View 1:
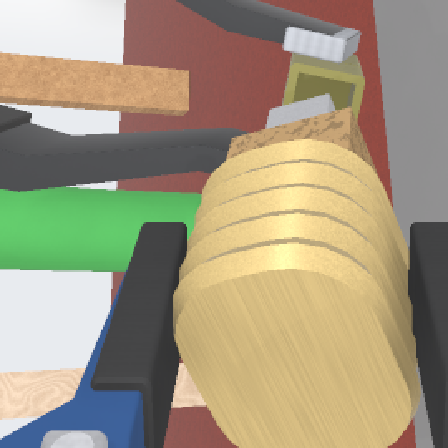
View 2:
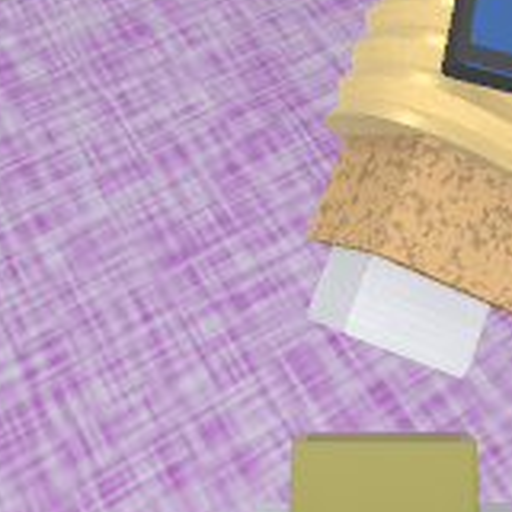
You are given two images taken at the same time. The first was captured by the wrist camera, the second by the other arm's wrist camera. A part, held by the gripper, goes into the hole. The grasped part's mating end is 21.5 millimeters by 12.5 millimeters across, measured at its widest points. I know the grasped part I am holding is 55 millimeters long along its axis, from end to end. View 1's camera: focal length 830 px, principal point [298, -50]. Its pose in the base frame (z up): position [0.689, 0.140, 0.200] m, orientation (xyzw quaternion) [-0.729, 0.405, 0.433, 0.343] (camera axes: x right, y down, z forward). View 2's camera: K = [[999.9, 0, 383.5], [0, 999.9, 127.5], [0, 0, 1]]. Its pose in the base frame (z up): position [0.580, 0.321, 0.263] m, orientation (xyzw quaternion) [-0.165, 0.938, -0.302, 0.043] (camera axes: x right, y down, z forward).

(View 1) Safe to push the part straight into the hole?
No. Swing the part's back end 4° right and 20° up in the image, pivoting on its tip. Turn it 31° clockwise, as seen from its back end. Then guide it straight in.
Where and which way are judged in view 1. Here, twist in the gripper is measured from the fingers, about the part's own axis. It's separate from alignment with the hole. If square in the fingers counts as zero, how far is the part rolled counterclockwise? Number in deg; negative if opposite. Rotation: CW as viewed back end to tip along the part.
+20
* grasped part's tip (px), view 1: [317, 142]
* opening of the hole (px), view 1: [317, 126]
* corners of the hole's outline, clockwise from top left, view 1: [298, 72], [356, 83], [336, 180], [278, 169]
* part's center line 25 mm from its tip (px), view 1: [309, 227]
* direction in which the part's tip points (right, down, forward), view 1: [0.08, -0.38, 0.92]
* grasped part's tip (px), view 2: [384, 348]
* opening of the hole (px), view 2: [384, 437]
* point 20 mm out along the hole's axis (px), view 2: [384, 295]
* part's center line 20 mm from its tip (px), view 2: [431, 220]
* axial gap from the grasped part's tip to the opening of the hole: 0.0124 m
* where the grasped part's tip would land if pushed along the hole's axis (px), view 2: [384, 437]
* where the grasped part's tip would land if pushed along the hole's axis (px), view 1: [317, 126]
